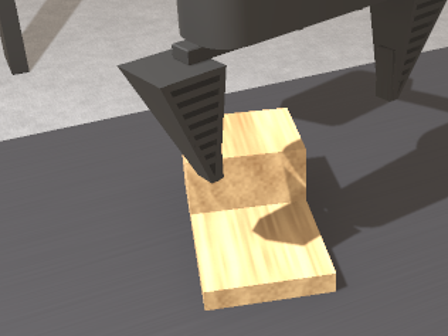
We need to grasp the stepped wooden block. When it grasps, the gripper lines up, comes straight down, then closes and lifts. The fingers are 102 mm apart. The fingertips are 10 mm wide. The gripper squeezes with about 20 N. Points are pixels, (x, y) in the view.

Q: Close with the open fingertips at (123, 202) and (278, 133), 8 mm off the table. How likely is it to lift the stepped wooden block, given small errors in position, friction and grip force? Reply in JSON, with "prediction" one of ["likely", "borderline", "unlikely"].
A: {"prediction": "unlikely"}
